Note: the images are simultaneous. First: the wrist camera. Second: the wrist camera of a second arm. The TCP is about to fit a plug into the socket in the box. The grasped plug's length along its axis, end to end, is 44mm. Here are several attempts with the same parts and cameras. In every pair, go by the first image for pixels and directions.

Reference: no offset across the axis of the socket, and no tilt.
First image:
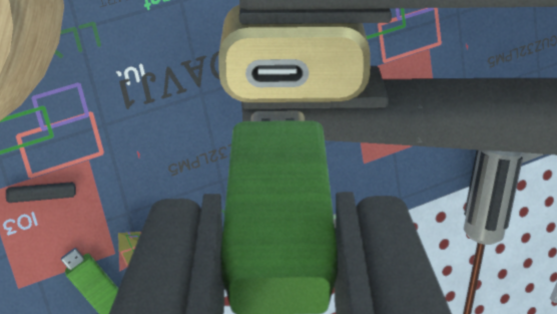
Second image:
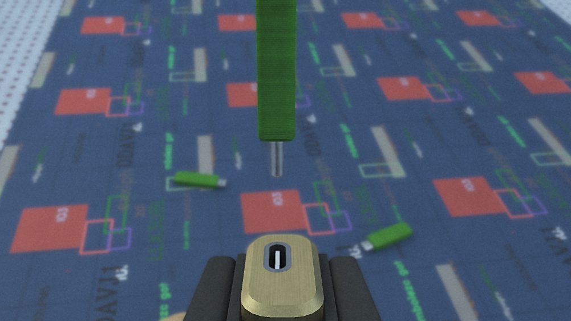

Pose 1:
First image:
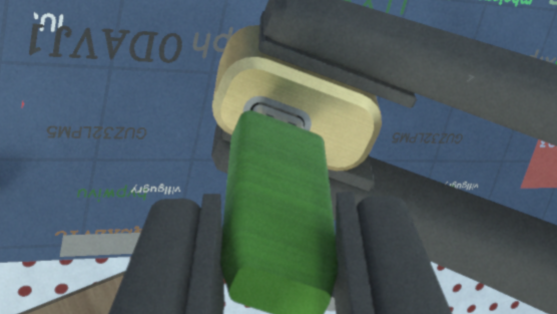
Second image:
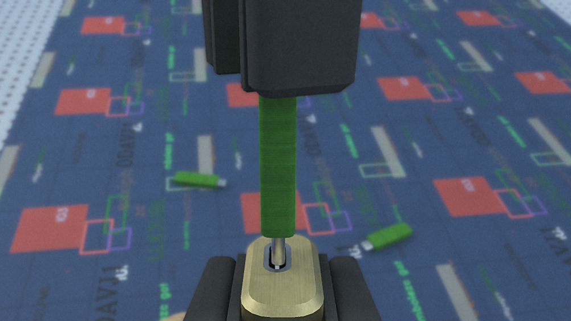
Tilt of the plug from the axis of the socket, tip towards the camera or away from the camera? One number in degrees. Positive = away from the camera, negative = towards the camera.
0.0

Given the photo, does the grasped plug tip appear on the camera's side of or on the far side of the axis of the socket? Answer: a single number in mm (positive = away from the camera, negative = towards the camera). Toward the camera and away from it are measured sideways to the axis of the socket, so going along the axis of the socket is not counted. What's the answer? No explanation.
0

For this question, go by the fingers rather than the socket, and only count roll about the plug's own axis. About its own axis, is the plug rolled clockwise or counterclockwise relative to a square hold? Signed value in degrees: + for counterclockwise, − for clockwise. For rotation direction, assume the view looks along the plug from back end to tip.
-22.5

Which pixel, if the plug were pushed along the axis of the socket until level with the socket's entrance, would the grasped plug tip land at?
[277, 116]

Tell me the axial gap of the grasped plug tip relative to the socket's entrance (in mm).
0

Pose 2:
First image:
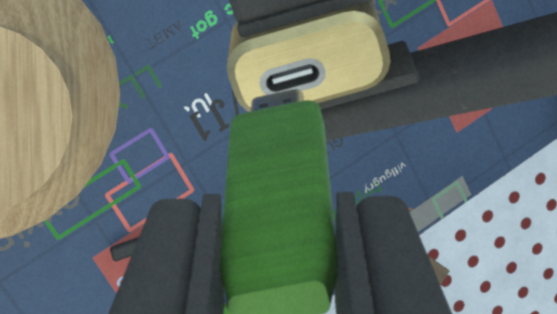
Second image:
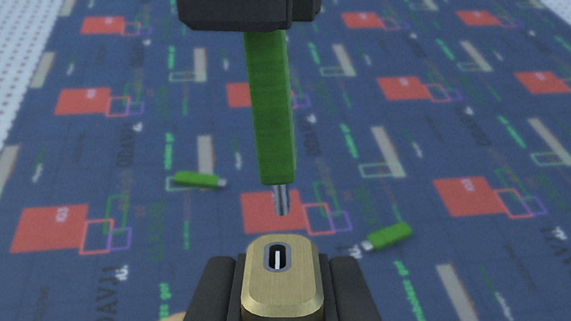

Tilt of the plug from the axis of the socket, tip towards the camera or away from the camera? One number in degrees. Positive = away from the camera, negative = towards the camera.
-5.7

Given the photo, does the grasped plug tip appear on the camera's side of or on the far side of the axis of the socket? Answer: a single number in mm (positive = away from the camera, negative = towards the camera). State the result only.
0

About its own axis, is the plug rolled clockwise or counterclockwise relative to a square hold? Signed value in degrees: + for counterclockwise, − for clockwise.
+12.9

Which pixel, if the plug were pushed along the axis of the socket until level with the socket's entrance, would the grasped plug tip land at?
[277, 75]

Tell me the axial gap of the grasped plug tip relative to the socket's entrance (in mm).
9

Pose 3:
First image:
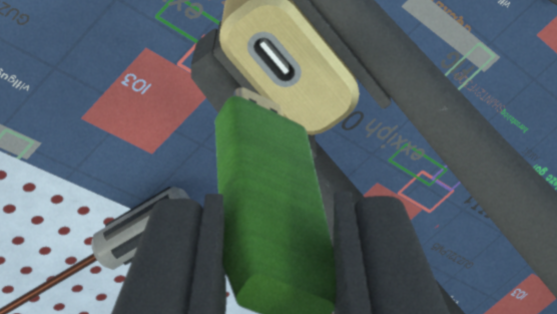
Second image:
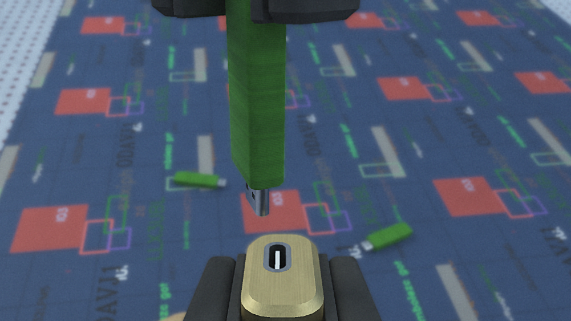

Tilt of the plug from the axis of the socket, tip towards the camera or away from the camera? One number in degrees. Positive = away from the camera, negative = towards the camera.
-4.9

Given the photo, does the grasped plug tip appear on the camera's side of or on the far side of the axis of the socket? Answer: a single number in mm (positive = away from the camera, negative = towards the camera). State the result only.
+3

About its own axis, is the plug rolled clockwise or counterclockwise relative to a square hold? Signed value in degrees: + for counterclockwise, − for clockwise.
-31.0

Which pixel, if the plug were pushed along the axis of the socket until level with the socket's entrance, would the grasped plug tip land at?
[258, 74]

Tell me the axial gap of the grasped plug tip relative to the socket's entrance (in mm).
11

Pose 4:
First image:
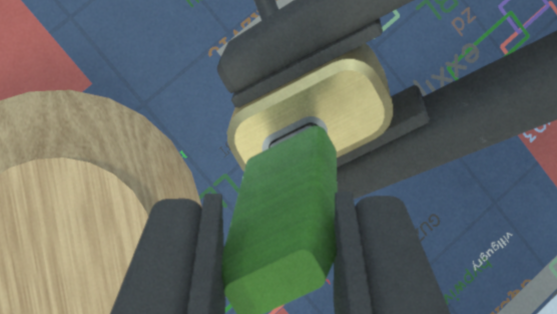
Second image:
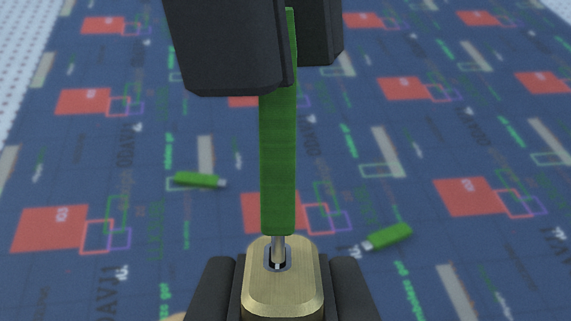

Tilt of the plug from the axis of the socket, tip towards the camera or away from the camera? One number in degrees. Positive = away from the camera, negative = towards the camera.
0.0

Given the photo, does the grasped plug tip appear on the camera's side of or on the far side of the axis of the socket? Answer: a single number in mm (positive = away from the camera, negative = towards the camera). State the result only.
0

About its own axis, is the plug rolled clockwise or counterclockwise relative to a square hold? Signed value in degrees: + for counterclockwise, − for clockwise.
+28.4

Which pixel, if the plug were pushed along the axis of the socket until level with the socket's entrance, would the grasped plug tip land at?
[293, 139]

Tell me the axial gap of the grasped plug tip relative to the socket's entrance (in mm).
1

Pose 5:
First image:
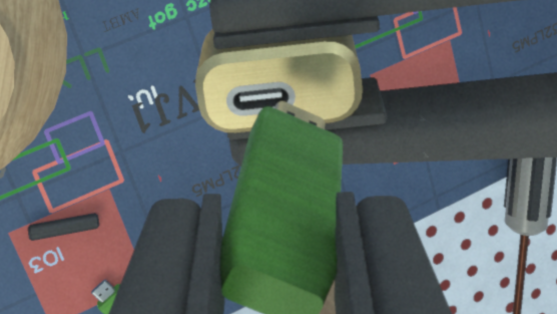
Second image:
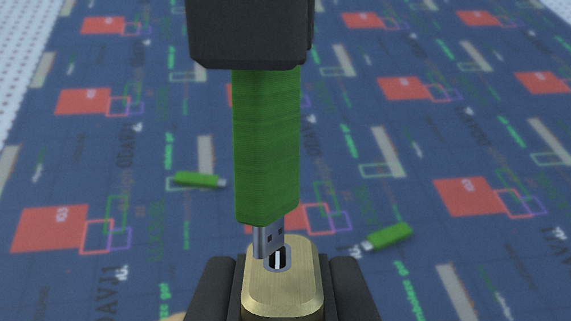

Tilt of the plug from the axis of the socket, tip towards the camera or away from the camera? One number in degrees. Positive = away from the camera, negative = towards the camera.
-0.7

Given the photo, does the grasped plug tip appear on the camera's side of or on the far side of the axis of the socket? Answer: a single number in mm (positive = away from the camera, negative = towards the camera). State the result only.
+1

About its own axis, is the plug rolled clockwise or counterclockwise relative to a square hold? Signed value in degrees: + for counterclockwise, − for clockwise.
-24.0

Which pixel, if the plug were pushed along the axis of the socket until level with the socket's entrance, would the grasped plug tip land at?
[299, 102]

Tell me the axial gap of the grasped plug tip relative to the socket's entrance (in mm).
5
